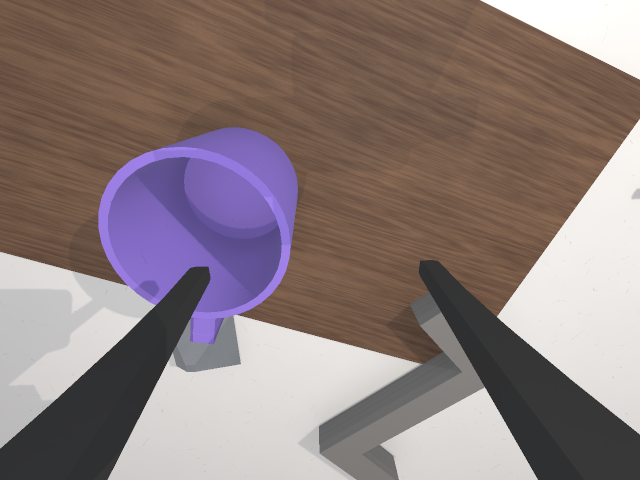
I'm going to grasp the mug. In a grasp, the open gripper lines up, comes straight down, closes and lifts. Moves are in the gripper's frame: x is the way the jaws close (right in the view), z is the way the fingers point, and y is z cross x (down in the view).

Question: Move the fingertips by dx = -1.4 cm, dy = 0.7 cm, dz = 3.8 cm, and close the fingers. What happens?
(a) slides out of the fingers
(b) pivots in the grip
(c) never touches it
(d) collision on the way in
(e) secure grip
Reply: e

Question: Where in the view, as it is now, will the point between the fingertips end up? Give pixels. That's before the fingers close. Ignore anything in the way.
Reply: (282, 239)

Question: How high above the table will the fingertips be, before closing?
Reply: 7.6 cm
